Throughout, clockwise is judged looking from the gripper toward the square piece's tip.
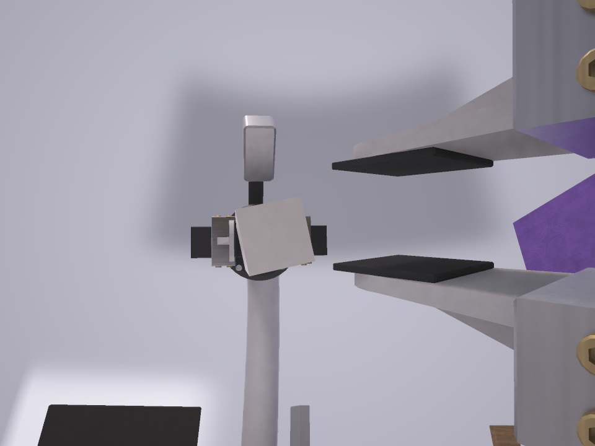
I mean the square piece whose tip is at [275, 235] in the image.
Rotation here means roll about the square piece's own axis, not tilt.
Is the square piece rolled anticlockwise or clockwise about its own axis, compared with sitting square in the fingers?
Clockwise
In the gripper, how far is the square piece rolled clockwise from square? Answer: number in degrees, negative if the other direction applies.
11
